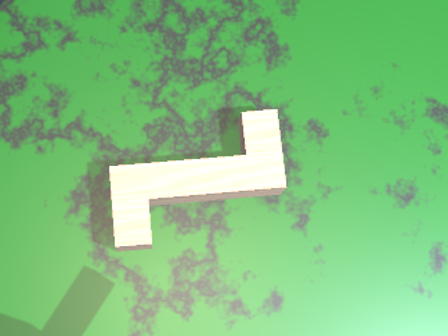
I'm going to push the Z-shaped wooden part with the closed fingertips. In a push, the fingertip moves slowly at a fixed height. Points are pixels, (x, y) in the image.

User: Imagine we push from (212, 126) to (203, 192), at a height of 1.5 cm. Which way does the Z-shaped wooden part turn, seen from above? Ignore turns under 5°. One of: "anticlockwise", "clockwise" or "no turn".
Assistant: clockwise
